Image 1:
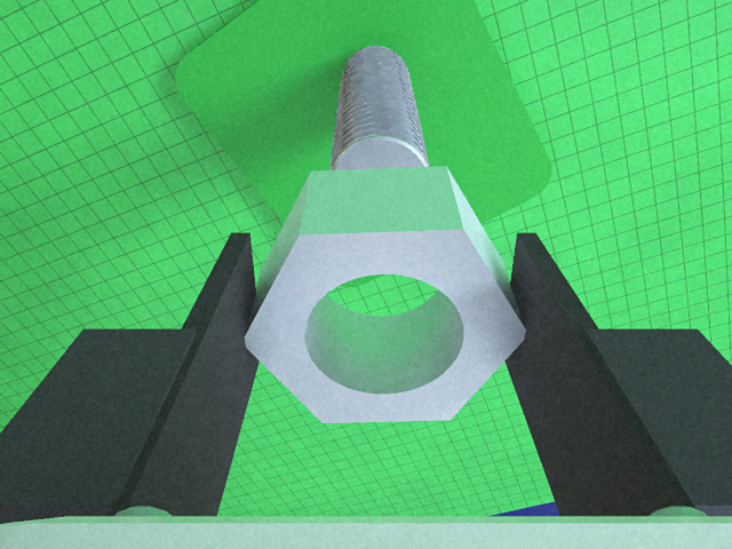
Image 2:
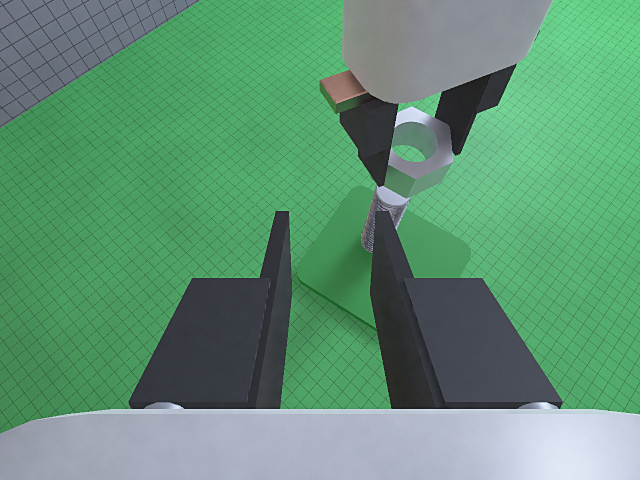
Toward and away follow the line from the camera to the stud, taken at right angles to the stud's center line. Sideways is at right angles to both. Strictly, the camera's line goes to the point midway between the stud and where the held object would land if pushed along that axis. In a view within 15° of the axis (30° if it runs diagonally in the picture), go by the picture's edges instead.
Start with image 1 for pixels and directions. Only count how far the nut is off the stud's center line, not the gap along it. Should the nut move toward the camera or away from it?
toward
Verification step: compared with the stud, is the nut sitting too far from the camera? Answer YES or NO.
YES
